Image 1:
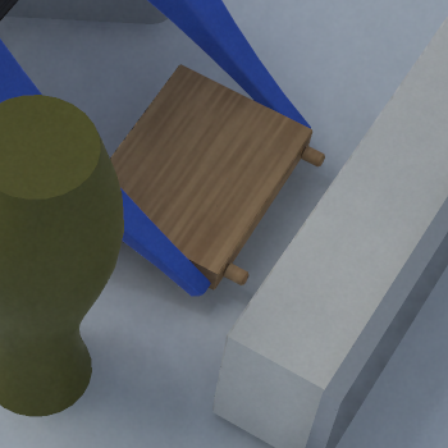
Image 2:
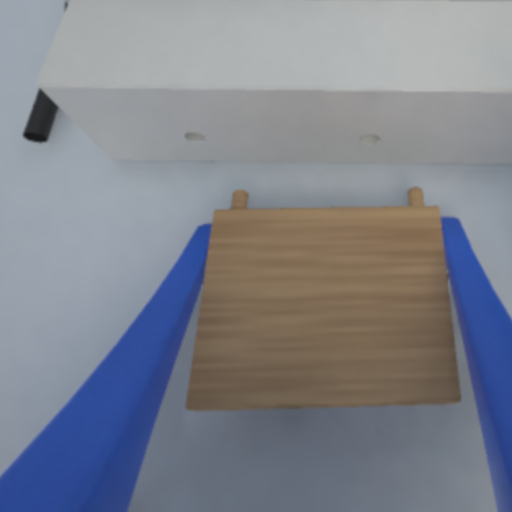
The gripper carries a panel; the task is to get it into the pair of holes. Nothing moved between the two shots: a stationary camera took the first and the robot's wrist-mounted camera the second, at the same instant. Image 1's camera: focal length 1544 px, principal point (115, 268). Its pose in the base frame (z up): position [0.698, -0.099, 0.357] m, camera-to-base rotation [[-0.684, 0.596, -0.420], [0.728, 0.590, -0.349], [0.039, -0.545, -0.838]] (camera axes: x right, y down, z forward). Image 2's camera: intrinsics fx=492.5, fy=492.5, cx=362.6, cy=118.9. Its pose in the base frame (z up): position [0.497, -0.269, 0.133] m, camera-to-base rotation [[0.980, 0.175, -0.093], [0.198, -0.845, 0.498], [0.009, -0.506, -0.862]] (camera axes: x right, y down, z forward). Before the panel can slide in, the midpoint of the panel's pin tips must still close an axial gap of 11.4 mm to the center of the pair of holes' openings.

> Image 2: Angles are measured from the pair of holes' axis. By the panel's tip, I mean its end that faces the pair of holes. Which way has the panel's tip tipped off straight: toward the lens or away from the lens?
Away from the lens, by 2°.

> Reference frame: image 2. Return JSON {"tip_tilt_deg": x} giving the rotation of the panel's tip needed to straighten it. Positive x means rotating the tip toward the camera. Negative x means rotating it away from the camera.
{"tip_tilt_deg": 2}

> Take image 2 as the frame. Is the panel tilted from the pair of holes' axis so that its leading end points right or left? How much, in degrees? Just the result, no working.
left, 2°

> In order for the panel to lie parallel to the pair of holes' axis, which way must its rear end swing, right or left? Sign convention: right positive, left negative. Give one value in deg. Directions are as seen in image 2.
-2

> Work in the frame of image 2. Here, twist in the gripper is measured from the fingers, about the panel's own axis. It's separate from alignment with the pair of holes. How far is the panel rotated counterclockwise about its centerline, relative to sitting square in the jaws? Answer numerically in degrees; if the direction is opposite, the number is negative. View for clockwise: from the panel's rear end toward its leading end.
-2

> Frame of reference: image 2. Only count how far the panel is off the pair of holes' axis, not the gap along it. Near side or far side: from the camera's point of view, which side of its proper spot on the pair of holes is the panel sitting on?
Far side

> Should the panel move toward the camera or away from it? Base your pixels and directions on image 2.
toward

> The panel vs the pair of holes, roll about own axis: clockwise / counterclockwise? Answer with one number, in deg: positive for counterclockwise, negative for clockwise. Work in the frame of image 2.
-1
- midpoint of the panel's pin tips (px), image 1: (285, 219)
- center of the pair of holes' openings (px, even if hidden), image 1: (347, 191)
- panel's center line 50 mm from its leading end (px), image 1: (129, 138)
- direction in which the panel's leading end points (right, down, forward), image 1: [0.86, 0.46, -0.22]
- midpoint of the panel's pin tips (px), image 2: (328, 190)
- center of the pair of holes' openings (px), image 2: (282, 138)
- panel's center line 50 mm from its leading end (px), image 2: (325, 406)
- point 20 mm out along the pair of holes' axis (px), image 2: (275, 210)
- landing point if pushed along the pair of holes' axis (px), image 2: (330, 152)
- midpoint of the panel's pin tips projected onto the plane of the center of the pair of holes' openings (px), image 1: (322, 238)

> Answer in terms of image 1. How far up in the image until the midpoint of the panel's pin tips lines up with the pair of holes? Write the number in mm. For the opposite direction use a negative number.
14

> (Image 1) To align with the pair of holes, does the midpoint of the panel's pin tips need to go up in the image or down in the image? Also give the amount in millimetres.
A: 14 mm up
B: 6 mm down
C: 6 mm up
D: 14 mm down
A

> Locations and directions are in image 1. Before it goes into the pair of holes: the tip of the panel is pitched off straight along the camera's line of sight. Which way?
Away from the lens

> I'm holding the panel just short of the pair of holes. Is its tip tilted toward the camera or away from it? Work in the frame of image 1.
Away from the camera.
